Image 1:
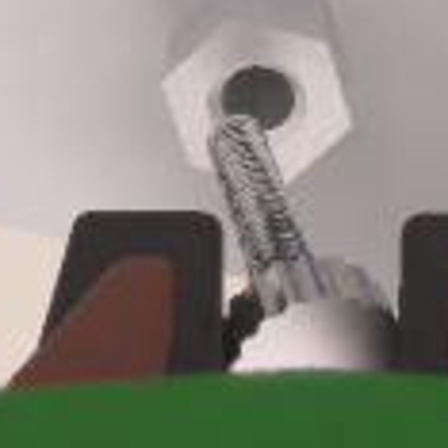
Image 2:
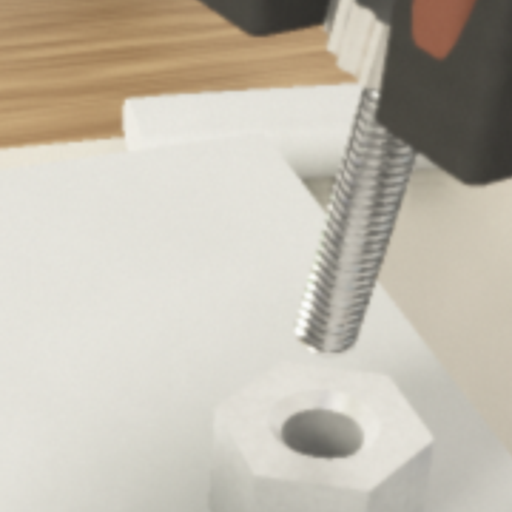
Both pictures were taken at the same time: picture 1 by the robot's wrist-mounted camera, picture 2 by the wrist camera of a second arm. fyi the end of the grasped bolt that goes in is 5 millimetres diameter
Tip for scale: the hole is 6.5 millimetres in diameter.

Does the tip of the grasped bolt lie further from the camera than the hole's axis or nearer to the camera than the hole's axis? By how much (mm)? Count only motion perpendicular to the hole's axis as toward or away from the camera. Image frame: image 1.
0.4 mm nearer
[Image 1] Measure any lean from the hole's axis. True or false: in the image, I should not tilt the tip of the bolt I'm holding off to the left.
True
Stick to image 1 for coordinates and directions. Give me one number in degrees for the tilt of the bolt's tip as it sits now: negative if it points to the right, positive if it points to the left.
+13°
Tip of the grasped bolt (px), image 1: [235, 139]
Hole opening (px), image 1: [257, 105]
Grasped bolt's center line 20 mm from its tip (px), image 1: [283, 271]
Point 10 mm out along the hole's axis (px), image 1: [252, 162]
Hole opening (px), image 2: [323, 423]
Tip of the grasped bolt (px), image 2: [324, 335]
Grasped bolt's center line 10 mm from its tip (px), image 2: [354, 238]
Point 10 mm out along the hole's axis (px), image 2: [334, 316]
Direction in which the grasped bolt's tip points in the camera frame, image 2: [-0.17, 0.67, 0.72]
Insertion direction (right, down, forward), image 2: [-0.05, 0.80, 0.60]
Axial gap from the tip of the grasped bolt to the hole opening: 7.1 mm
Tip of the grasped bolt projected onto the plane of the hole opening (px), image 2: [317, 410]
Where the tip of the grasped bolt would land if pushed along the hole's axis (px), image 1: [239, 99]
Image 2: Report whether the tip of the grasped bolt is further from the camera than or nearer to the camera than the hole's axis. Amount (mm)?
1.5 mm further
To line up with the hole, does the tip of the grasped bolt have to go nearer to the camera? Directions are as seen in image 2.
Yes
